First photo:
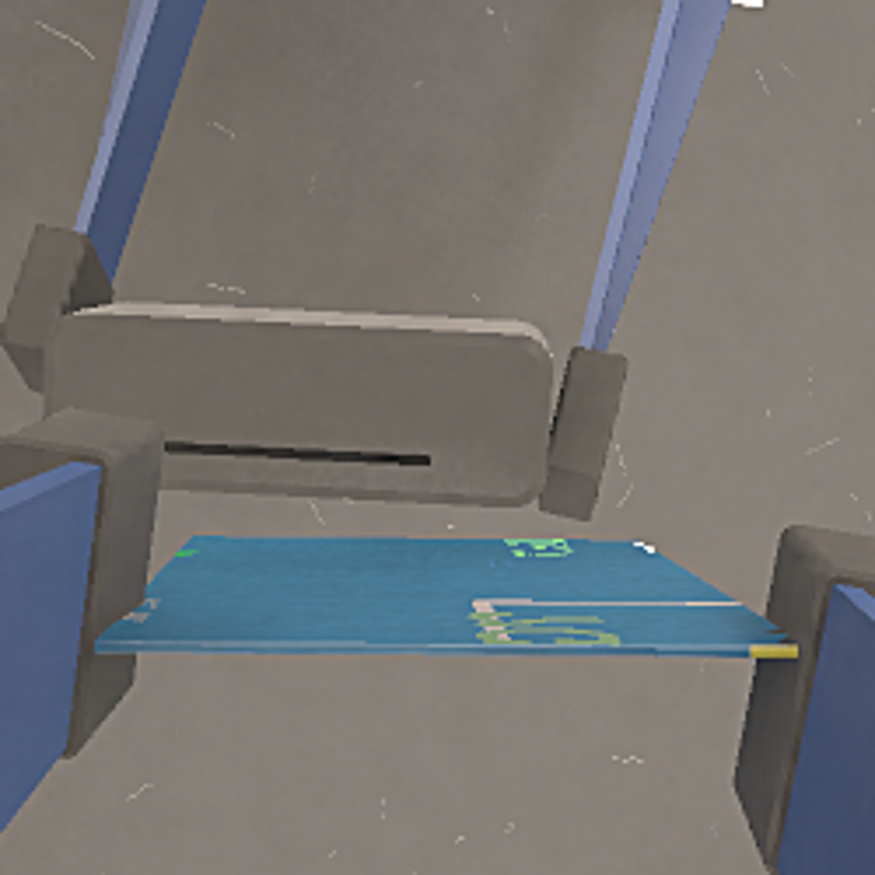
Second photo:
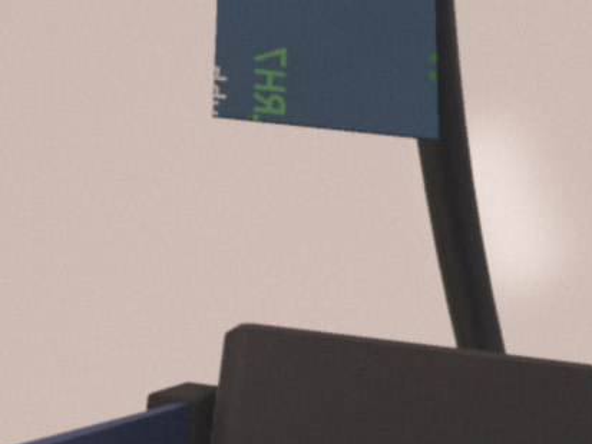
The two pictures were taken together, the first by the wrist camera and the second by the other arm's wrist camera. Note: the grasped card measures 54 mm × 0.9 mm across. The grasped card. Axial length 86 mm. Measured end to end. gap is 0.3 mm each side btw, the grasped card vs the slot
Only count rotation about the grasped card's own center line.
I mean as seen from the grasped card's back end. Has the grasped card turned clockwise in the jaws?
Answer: No
